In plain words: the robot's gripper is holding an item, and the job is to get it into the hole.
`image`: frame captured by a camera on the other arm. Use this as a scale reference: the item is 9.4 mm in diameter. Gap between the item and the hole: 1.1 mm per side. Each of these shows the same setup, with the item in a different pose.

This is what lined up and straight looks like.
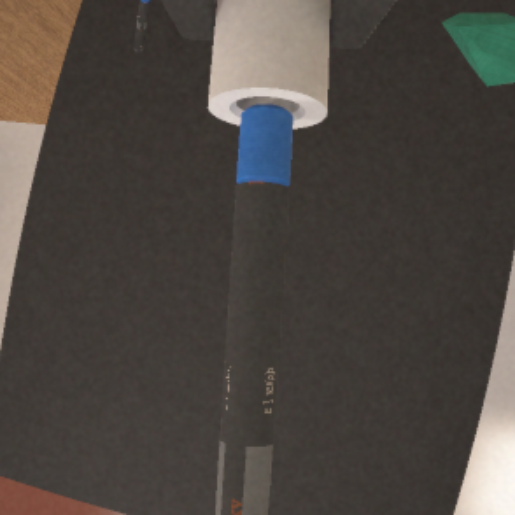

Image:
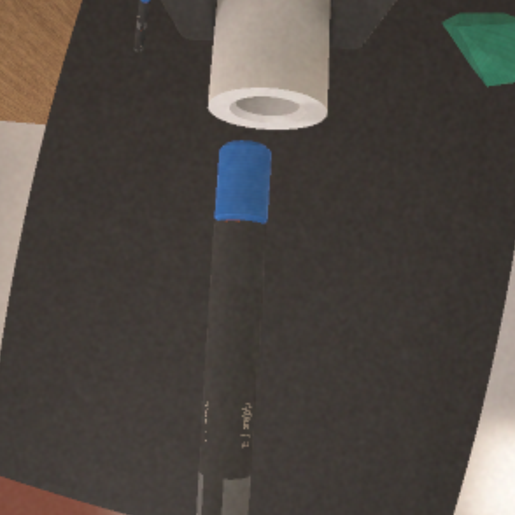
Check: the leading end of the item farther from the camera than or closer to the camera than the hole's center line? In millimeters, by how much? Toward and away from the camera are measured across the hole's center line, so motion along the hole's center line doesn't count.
farther, 2 mm

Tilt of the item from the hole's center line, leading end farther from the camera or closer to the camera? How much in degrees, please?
0°

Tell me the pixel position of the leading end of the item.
(245, 146)

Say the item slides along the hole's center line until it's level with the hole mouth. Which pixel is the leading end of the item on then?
(248, 112)

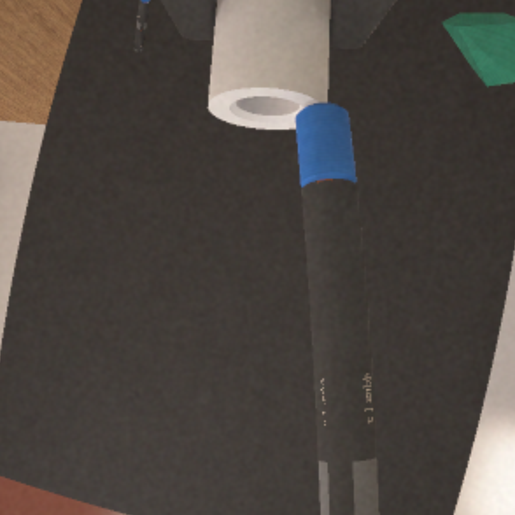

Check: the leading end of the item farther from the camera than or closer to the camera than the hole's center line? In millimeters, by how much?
closer, 3 mm

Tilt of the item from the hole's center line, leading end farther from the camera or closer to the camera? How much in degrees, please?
farther, 7°

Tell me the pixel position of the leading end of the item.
(321, 112)

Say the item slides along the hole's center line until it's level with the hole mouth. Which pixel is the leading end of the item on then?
(321, 108)

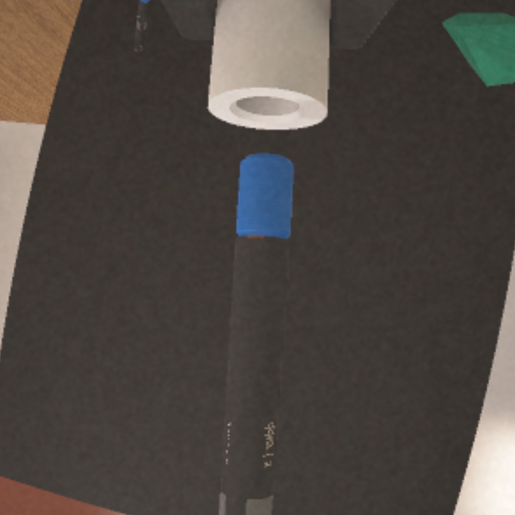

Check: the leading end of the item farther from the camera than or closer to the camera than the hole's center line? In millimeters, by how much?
0 mm

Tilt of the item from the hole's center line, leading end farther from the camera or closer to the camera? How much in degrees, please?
0°

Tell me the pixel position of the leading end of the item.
(267, 159)

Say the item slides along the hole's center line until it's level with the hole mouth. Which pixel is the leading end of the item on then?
(270, 110)

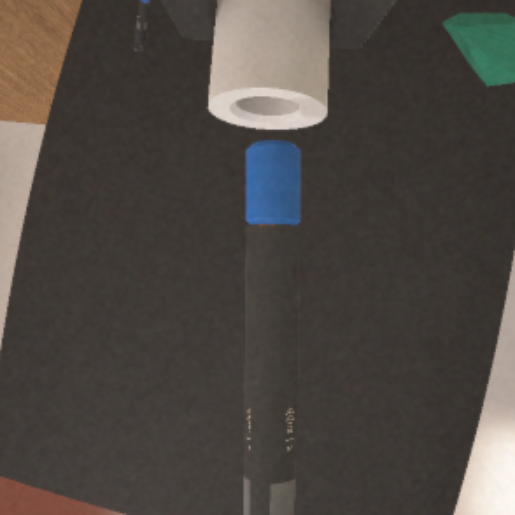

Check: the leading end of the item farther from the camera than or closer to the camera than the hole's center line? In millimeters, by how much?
closer, 2 mm

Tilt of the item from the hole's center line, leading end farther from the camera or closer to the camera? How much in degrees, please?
closer, 4°

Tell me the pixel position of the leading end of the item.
(273, 144)

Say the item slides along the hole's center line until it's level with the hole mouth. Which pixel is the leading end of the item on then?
(275, 107)

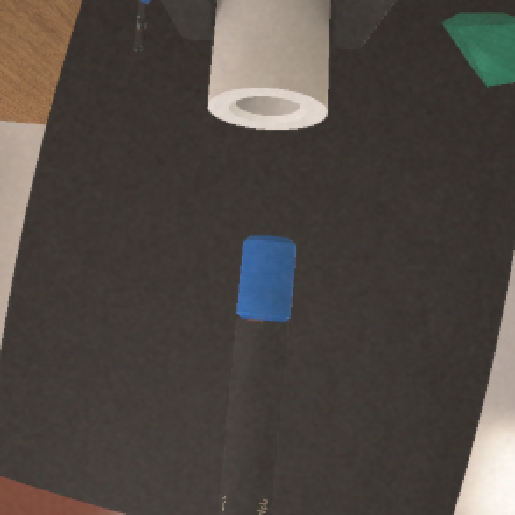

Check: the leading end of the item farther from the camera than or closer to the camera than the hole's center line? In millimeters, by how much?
farther, 2 mm

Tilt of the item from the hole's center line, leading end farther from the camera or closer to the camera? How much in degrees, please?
0°

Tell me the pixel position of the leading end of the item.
(270, 238)

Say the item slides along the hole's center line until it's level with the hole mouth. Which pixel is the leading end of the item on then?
(277, 114)

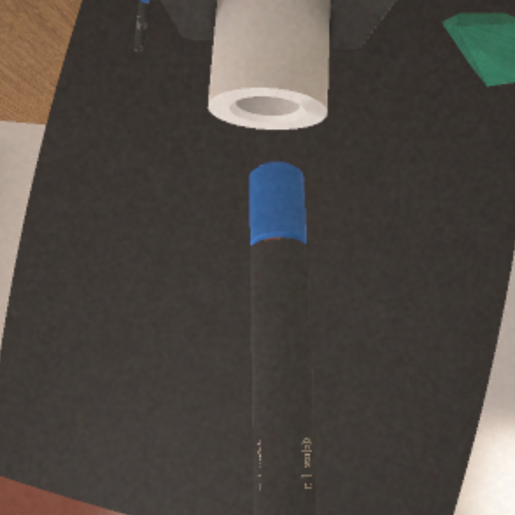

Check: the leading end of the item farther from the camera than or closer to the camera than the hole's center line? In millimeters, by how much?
closer, 1 mm

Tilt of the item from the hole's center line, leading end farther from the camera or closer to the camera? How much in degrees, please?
farther, 15°

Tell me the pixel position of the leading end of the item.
(276, 172)

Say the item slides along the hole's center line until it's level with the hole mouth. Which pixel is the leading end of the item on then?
(279, 109)

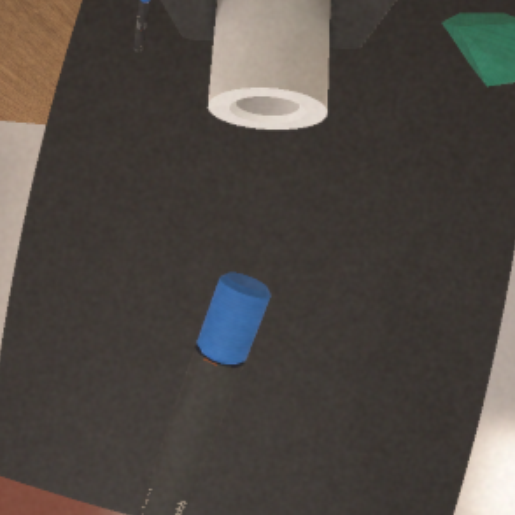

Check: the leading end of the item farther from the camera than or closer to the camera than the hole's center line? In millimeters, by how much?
0 mm

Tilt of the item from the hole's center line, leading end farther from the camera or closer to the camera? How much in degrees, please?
closer, 19°

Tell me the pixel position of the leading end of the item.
(247, 281)

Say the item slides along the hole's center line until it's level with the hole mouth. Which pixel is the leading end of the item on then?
(258, 109)
